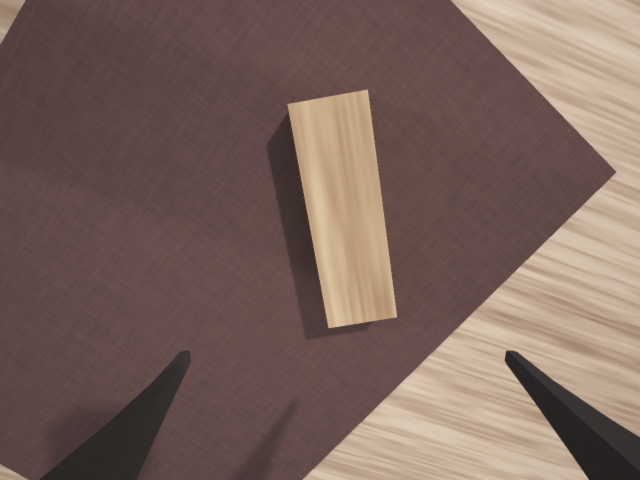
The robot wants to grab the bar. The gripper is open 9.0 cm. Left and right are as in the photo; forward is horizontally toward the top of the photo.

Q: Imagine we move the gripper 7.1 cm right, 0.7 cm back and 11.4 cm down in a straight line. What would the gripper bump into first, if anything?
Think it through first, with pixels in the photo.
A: Path of the gripper's tip: [348, 355] to [453, 255]
Height above the table: 12.3 cm to 1.0 cm
After 11.6 cm, a finger hits the bar at [363, 265].
Answer: The bar
